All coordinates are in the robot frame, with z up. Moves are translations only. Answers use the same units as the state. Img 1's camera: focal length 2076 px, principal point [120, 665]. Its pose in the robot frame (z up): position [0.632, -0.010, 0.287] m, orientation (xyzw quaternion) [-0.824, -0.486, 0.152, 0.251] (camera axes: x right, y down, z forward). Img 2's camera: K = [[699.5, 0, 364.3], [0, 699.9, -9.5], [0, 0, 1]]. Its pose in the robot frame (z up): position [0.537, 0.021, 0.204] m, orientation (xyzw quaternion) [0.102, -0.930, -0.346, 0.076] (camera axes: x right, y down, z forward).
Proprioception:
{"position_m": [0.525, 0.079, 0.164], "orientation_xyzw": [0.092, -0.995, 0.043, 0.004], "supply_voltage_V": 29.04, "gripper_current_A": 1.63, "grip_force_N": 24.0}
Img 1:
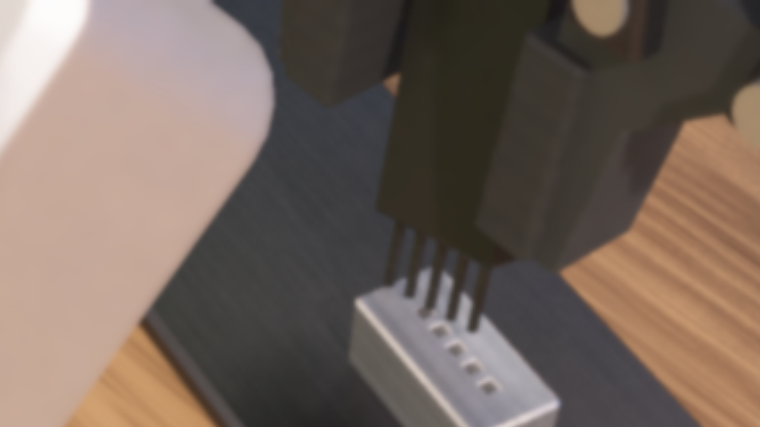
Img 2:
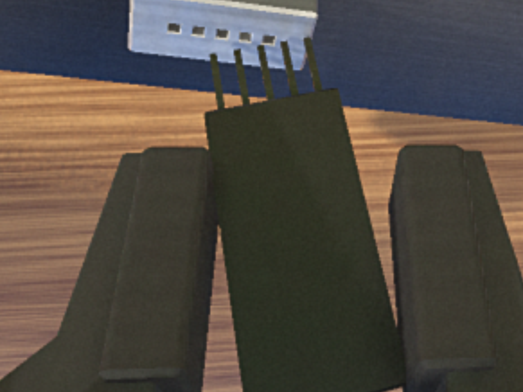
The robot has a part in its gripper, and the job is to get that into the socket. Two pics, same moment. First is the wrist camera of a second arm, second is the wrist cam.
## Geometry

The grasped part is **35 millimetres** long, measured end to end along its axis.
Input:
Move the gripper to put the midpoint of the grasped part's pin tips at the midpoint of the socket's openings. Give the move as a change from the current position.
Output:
[0.004, 0.000, -0.001]
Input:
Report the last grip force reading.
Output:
24.0 N
